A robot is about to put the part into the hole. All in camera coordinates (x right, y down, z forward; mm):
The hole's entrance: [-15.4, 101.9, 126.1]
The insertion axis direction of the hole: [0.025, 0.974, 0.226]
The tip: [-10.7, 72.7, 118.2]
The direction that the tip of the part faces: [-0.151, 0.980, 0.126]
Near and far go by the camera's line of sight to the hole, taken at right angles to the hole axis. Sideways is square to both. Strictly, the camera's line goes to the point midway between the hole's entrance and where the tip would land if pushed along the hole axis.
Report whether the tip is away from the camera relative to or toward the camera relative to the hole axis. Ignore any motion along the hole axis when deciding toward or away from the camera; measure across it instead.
toward
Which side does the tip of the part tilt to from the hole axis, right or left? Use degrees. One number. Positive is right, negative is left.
-10.9
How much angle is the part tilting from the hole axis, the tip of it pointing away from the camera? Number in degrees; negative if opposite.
-4.1
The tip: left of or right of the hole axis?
right
